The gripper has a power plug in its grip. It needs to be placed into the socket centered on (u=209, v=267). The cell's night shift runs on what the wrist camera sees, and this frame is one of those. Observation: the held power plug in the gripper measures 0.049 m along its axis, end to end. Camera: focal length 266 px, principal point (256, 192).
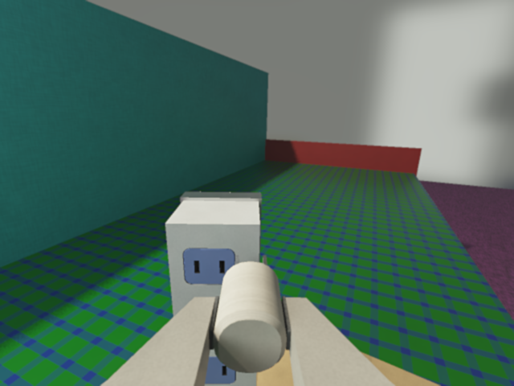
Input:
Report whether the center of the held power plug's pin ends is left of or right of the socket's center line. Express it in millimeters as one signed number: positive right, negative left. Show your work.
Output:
Tip at (251, 260), socket at (209, 267)
Gap along the axis ≈ 7.1 mm
Pushed straight in, it lands at (251, 253)
Its miss has a component of 39.0 px right
Scale that way ≈ 2.0 px/mm
Offset = 39.0 / 2.0 = 19.5 mm
Answer: 19.5
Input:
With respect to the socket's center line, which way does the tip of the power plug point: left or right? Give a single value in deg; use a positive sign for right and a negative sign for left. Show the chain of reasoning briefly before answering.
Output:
Tip at (251, 260)
30 mm back along its center line: (250, 304)
If it were straight, that would be at (250, 304)
The difference has a component of 0.0 px right
At about 2.73 px/mm, that's 0.0 / 2.73 = 0.0 mm
Its rear end leans asin(0.0 / 30) = 0° that way
Answer: 0
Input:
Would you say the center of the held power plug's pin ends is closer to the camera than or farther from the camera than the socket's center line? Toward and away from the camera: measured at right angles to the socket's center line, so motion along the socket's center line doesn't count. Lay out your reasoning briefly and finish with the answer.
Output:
Tip at (251, 260), socket at (209, 267)
Gap along the axis ≈ 7.1 mm
Pushed straight in, it lands at (251, 253)
Its miss has a component of 19.6 px closer to the camera
Scale that way ≈ 1.77 px/mm
Offset = 19.6 / 1.77 = 11.1 mm
Answer: Closer
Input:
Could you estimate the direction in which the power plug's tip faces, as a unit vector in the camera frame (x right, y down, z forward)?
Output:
[-0.01, -0.29, 0.96]
